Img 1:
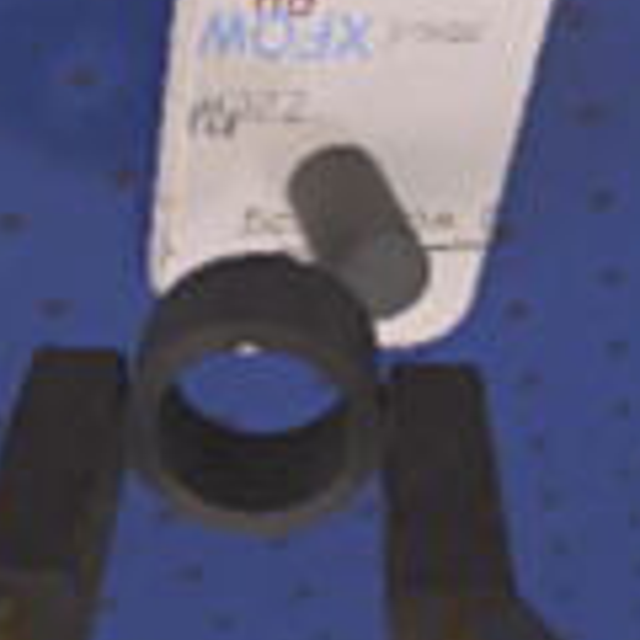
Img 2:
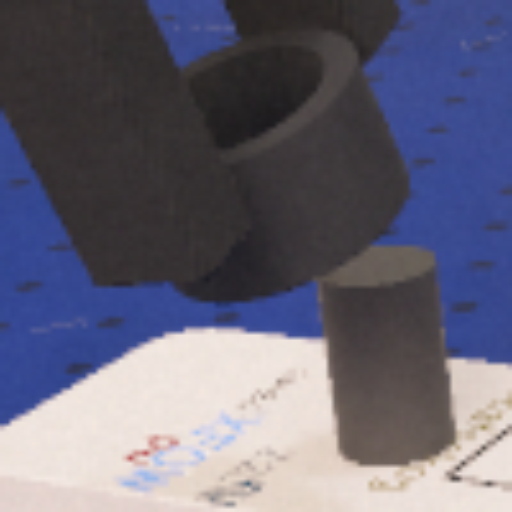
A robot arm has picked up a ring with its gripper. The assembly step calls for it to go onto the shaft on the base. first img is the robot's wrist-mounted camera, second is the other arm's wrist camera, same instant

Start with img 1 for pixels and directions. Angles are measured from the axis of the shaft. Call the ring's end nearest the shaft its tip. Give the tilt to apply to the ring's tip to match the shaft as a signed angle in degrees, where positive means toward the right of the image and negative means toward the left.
-12°

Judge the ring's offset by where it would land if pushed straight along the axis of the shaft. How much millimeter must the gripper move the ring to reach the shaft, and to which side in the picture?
15.4 mm to the right

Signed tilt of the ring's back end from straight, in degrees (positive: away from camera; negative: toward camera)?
-14°

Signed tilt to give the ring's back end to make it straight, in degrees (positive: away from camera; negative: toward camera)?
+14°

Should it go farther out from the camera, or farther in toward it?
Farther out from the camera, 5.5 mm.
